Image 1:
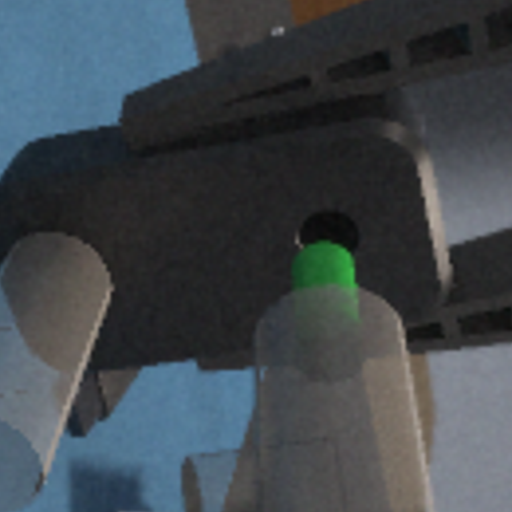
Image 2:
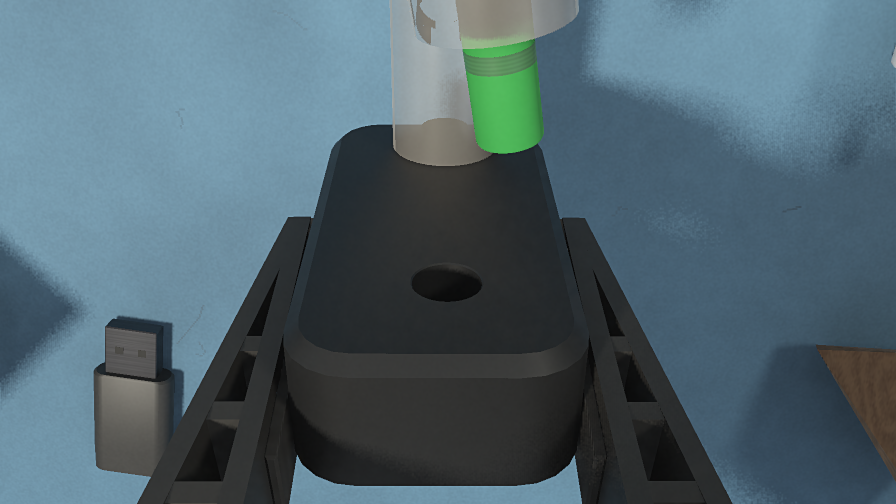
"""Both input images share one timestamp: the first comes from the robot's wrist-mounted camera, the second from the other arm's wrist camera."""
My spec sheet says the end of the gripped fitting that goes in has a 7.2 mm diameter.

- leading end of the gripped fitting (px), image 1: (322, 265)
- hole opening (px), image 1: (328, 237)
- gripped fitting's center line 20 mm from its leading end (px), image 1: (333, 388)
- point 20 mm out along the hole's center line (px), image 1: (326, 319)
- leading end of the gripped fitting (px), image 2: (510, 138)
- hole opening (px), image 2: (446, 281)
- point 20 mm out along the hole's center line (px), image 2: (448, 119)
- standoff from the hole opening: 18.3 mm
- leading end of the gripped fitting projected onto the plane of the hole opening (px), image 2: (502, 285)
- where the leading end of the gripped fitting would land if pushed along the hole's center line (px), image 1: (325, 194)
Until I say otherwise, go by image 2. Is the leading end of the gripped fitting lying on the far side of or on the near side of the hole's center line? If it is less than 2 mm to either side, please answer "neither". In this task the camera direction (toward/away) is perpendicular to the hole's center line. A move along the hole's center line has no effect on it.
neither
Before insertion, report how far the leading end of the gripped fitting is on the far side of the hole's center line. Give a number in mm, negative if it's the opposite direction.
-0.6
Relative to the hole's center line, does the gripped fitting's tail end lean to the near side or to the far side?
near side
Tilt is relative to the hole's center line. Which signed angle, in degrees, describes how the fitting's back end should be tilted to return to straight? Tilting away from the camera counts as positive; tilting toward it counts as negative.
+3°
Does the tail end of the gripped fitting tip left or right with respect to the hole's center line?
left
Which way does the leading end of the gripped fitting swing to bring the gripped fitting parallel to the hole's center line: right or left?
left
